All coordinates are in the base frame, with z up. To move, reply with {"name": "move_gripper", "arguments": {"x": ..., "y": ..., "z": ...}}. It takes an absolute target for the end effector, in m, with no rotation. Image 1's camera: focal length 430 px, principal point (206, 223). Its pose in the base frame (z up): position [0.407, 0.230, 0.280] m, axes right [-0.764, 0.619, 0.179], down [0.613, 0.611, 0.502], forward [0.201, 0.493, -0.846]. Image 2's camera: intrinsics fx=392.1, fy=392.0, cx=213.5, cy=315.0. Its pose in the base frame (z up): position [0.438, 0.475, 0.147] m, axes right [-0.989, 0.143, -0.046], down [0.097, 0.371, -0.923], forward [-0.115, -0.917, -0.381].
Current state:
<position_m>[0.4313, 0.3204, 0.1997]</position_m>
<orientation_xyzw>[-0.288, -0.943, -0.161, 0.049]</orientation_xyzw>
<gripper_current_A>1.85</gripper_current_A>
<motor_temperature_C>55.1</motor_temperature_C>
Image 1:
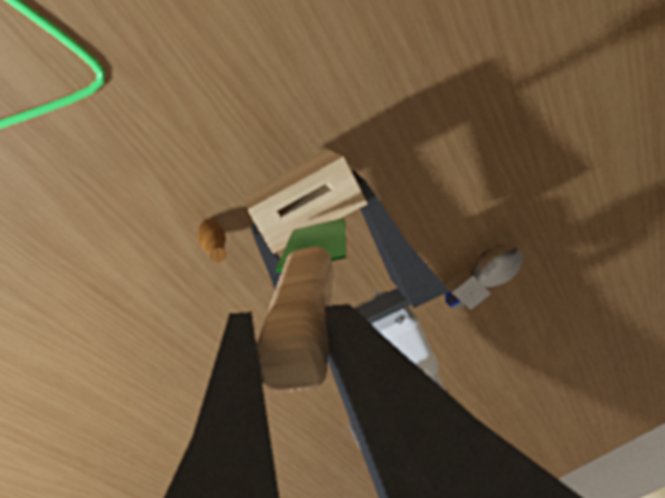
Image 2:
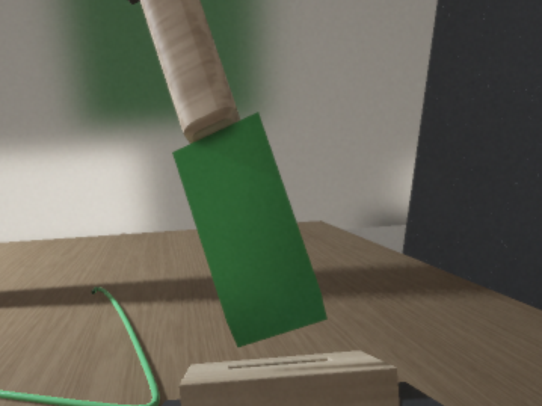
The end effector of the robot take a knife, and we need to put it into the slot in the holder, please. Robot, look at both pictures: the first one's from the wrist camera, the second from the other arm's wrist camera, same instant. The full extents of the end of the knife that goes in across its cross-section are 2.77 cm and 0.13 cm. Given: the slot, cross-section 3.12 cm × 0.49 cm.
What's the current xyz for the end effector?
[0.4313, 0.3204, 0.1997]
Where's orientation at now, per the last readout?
[-0.288, -0.943, -0.161, 0.049]
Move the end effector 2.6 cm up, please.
{"name": "move_gripper", "arguments": {"x": 0.4313, "y": 0.3204, "z": 0.2257}}
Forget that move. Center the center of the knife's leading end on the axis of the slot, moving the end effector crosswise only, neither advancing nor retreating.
{"name": "move_gripper", "arguments": {"x": 0.4294, "y": 0.3093, "z": 0.1958}}
